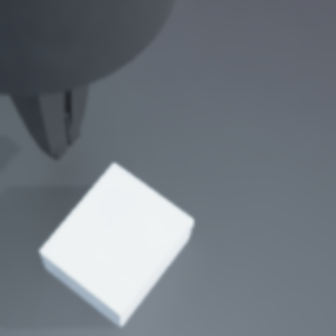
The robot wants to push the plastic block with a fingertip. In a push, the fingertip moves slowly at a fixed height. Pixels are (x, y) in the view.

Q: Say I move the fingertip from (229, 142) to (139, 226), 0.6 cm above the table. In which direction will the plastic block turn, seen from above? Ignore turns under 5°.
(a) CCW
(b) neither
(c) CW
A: b
